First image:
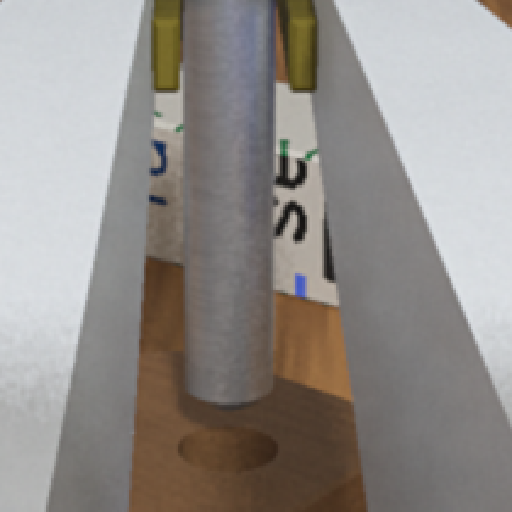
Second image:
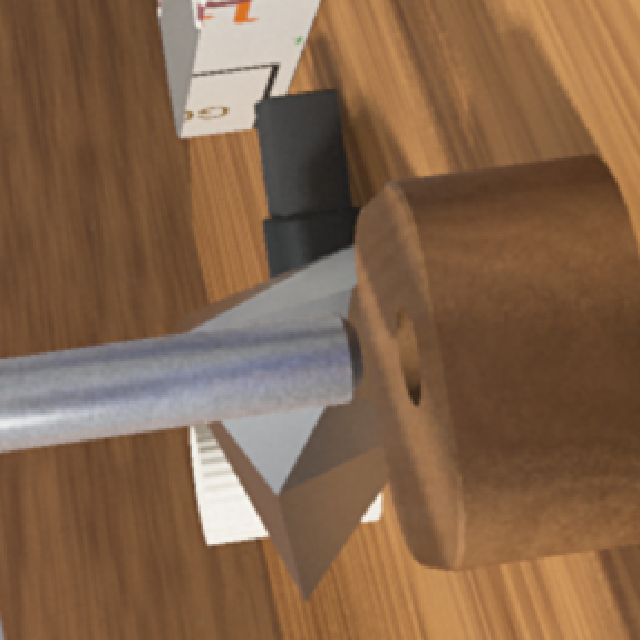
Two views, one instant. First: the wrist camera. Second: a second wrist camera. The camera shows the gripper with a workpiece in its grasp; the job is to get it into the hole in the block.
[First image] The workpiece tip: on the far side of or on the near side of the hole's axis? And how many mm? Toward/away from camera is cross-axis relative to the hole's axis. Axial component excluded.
1 mm to the far side
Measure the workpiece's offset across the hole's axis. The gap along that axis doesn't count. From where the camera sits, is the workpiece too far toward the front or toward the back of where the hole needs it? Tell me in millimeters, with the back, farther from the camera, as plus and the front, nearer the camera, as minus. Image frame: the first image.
+1 mm
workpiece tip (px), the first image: (228, 396)
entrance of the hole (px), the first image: (227, 448)
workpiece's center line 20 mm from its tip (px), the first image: (229, 155)
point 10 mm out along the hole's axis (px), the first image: (228, 330)
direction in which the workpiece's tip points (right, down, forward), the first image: [0.00, 0.98, 0.19]
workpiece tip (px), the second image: (356, 355)
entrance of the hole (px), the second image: (408, 356)
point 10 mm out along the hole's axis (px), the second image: (283, 373)
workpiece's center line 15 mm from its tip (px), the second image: (168, 381)
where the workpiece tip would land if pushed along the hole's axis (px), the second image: (406, 348)
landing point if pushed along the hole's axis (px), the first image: (228, 443)
